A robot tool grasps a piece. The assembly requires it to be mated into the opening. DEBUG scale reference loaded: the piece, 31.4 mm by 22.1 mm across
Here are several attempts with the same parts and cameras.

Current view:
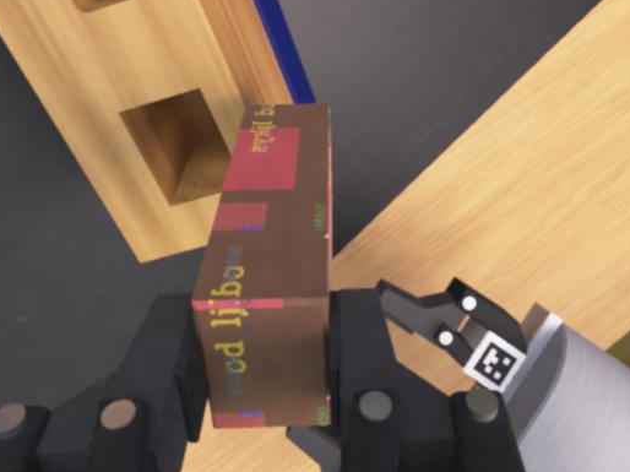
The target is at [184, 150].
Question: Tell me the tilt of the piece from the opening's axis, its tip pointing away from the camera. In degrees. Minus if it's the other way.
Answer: 0
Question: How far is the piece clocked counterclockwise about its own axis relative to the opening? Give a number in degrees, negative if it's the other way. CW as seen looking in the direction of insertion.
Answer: -17
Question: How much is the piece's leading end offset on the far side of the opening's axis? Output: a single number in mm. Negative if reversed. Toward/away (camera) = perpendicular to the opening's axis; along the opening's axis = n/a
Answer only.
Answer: -12.1
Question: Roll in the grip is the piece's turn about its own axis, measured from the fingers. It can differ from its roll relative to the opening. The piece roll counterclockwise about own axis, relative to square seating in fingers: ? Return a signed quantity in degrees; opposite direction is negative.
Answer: 0
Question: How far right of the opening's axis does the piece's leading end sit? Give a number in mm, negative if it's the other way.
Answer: 29.2

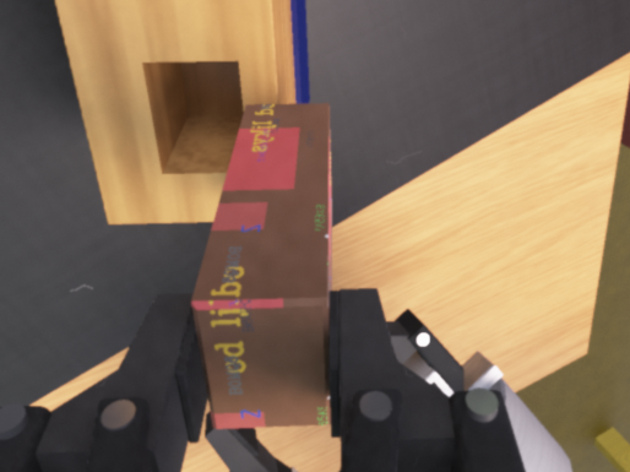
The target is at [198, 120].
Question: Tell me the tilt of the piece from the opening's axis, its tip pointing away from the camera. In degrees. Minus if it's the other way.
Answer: 0
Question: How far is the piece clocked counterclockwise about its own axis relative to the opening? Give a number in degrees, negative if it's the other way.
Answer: 0
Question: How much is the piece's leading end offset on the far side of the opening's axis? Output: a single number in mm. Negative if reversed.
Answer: 3.1
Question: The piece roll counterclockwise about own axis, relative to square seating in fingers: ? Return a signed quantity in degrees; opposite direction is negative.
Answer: 0
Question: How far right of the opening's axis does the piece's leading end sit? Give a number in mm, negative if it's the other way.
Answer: 26.4

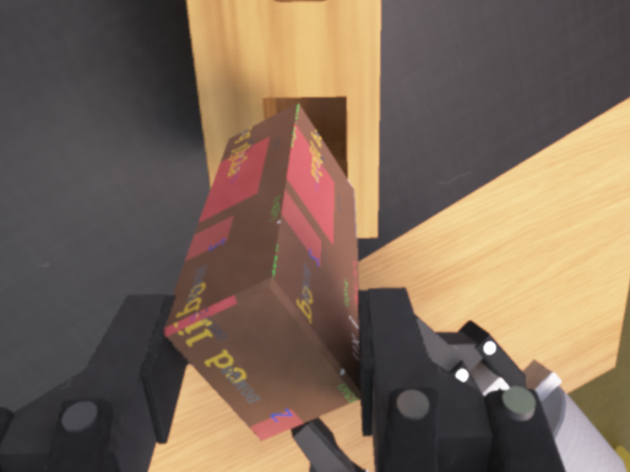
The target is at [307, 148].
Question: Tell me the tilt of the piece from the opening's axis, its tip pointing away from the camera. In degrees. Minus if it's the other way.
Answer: 1
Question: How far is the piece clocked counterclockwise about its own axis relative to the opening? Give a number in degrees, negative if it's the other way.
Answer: 29
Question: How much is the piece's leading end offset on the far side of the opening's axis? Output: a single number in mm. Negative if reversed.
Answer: -2.1
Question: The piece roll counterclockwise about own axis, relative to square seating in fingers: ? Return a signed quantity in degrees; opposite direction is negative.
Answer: 29
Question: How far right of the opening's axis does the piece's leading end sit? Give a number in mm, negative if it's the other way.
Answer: -3.6

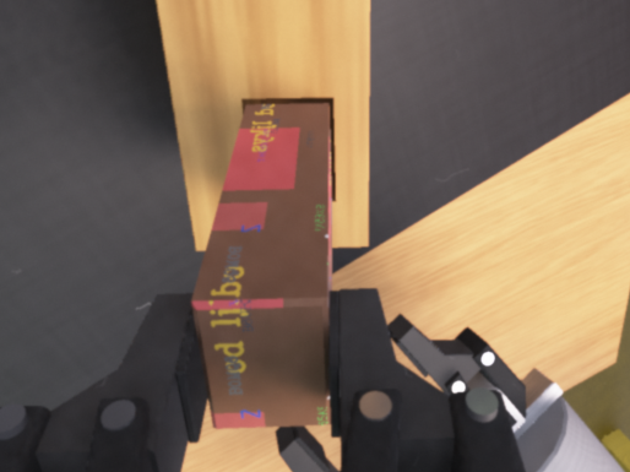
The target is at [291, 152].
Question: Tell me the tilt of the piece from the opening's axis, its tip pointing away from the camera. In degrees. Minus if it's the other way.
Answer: 0
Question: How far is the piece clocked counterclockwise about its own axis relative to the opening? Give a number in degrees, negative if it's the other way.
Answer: 0
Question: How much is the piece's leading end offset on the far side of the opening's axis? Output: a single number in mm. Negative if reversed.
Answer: 0.0
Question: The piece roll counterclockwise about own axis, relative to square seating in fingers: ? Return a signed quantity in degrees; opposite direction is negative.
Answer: 0
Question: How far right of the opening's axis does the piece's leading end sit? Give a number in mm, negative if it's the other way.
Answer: 0.0
